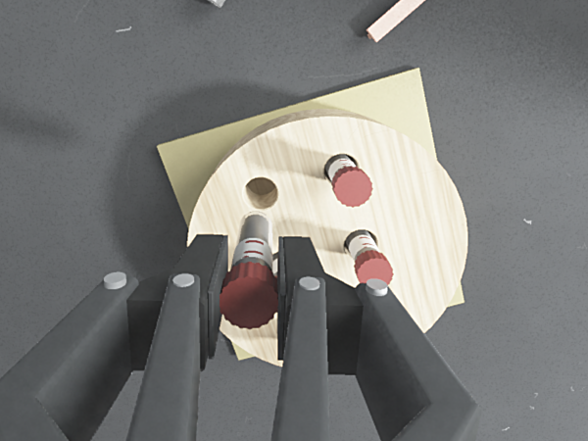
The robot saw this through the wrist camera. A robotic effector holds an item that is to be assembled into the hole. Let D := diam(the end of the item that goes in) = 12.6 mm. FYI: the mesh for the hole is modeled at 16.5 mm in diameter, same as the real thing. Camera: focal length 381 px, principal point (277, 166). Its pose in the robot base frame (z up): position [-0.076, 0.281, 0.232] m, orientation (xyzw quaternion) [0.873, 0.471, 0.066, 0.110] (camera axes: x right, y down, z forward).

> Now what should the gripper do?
It's lined up and straight, so slide it straight in.
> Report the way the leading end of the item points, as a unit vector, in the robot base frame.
[0.00, -0.01, -1.00]
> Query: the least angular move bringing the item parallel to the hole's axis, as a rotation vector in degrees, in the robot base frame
[0, 0, 0]
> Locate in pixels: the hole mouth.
(260, 193)
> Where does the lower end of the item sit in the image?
(255, 225)
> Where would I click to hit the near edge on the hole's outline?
(262, 177)
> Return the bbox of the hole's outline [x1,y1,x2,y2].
[243, 177, 277, 209]
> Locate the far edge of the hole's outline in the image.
(258, 209)
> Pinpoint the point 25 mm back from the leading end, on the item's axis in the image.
(253, 256)
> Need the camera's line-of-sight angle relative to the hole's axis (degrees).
19
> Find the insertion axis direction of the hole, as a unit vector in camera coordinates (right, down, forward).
[-0.01, -0.25, 0.97]
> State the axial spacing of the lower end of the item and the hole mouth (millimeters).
36.2
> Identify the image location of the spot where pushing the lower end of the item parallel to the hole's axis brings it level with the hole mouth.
(259, 194)
